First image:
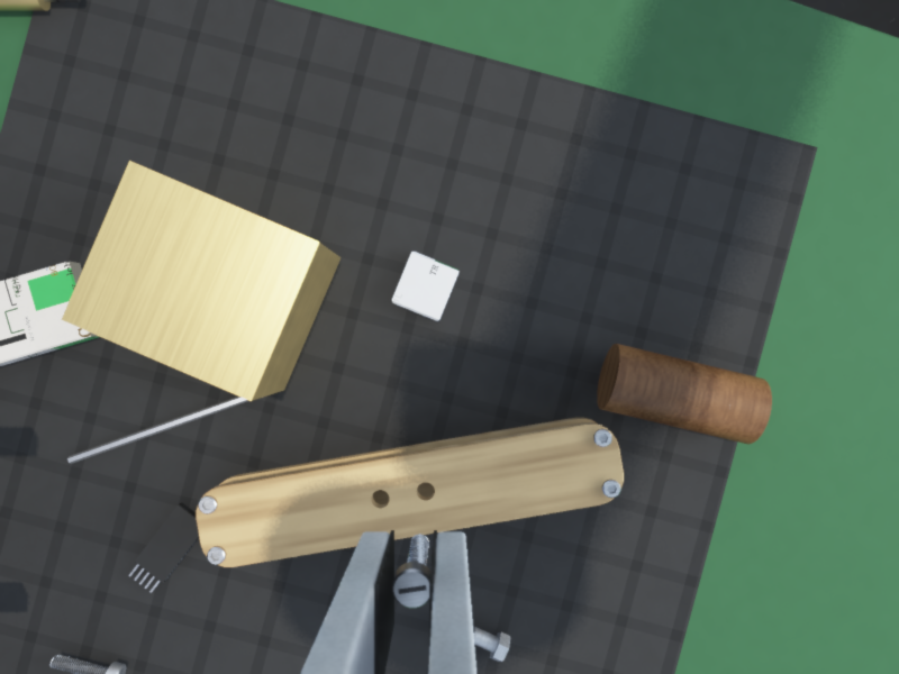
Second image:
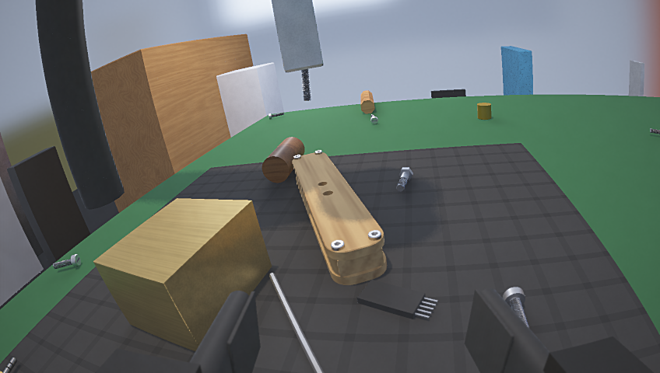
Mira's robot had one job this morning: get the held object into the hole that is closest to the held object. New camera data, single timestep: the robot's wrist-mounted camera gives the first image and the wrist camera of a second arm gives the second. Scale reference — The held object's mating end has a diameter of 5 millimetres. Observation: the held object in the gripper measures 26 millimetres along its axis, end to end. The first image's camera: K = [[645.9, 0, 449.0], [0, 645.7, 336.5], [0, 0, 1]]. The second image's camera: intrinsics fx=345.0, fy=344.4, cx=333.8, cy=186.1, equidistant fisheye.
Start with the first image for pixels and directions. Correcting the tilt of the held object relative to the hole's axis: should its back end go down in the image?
no
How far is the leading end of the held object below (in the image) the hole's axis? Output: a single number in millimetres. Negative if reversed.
0
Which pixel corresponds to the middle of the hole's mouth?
(425,491)
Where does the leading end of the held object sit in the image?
(420,542)
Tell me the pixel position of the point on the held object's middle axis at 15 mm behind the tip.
(415,567)
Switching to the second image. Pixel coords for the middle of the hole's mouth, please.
(322,183)
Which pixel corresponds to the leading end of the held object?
(307,100)
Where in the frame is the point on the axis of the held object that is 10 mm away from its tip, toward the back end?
(306,84)
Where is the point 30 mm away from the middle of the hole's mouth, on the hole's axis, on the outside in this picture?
(314,141)
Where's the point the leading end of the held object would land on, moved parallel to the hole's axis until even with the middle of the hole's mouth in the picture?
(322,183)
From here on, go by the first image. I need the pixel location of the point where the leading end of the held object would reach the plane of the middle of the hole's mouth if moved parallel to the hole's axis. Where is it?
(427,491)
